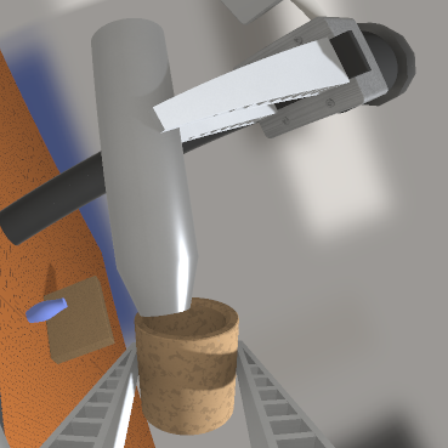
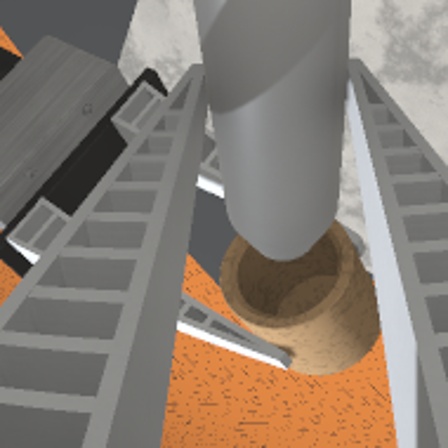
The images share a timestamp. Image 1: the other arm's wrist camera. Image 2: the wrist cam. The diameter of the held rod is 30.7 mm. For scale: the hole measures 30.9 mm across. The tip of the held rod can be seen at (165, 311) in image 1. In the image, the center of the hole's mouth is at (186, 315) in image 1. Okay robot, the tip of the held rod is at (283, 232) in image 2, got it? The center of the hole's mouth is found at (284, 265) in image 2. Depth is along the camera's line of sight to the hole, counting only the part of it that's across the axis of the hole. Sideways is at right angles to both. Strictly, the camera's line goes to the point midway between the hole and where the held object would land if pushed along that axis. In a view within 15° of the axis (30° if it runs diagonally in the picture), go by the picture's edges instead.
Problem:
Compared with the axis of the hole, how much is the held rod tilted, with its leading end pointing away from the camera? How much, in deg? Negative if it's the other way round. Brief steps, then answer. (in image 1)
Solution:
If it were straight, the held rod would be seen about 67° from end-on
It's seen about 82° from end-on
Its rear end leans 82 - 67 = 15° farther from the camera, so its leading end points closer to the camera
So: -15
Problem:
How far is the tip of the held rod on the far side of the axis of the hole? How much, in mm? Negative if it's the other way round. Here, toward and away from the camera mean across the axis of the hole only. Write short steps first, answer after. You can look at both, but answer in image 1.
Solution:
Image 1: leading end at (165, 311), hole at (186, 315)
Image 2: leading end at (283, 232), hole at (284, 265)
Let g be the gap along the axis, d the offset away from image 1's camera, and s the offset to the right in image 1
s ≈ -8.2 mm
In image 1 it looks 1.8 mm out along the axis: 0.91 g + 0.41 d + 0.01 s = 1.8
In image 2 it looks 8.4 mm out along the axis: 0.54 g - 0.75 d - 0.4 s = 8.4
Solving: g = 3.9 mm, d = -4.0 mm
So: -4.0
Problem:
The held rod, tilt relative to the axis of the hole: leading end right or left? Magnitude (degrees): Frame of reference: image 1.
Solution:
Right, 7°
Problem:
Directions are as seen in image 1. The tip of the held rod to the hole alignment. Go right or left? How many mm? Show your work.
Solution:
Leading end at (165, 311), hole at (186, 315)
Gap along the axis ≈ 3.9 mm
Pushed straight in, it lands at (165, 320)
Its miss has a component of 21.3 px left
Scale that way ≈ 2.6 px/mm
Offset = 21.3 / 2.6 = 8.2 mm
So: Right, 8.2 mm
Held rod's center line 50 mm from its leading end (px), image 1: (145, 179)
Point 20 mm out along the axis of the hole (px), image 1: (185, 266)
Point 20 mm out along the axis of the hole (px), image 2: (262, 233)
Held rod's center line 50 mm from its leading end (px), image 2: (279, 132)
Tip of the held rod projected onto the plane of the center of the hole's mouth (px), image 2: (287, 238)
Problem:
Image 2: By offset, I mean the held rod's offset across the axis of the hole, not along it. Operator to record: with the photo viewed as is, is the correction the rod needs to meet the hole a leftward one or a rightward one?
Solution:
Leftward
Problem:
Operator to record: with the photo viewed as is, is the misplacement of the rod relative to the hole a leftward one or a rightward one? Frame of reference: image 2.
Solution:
Rightward
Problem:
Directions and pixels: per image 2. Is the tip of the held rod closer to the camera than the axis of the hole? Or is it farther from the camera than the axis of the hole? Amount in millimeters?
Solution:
Farther, 7.6 mm
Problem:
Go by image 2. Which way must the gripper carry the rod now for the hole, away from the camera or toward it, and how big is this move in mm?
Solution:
Toward the camera, 7.6 mm.
